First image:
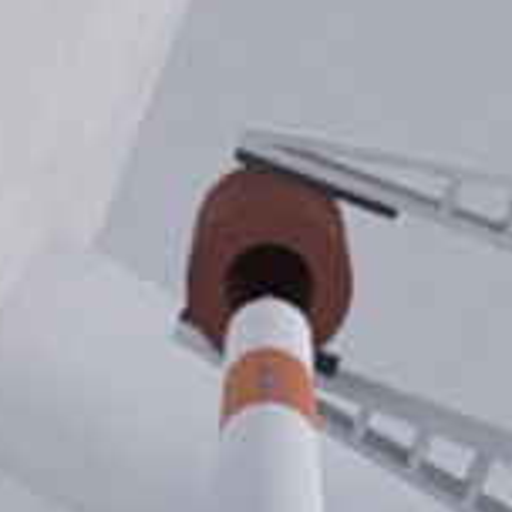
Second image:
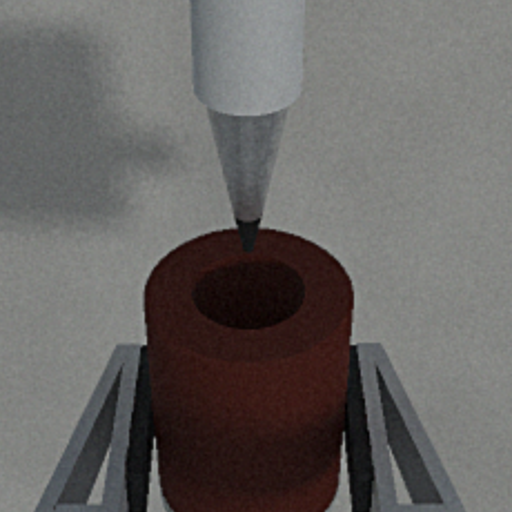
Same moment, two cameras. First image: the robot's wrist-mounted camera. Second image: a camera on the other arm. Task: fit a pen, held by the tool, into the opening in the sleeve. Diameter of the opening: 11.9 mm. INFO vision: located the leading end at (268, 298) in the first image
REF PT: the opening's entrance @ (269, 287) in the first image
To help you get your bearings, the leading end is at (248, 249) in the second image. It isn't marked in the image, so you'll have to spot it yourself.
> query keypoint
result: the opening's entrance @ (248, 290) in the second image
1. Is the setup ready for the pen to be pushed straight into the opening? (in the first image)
Yes. It's lined up and straight, so push it straight in.
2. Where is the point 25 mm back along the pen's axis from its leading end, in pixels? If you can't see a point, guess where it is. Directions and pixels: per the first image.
(268, 355)
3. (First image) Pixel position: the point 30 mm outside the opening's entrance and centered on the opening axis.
(268, 354)
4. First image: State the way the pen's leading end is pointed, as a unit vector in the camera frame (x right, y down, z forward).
[0.01, -0.40, 0.92]
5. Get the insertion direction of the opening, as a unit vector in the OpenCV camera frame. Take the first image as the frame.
[0.01, -0.40, 0.92]
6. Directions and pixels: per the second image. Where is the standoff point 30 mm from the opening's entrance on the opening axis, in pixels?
(247, 30)
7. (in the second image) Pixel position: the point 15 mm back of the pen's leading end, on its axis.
(247, 123)
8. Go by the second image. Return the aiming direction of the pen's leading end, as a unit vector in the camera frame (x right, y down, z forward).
[0.03, 0.72, 0.69]
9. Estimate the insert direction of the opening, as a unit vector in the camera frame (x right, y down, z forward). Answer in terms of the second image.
[0.03, 0.72, 0.69]
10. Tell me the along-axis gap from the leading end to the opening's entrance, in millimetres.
5.5
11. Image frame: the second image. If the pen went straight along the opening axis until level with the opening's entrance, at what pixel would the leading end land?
(248, 290)
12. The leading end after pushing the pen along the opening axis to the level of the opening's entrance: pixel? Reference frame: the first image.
(269, 287)
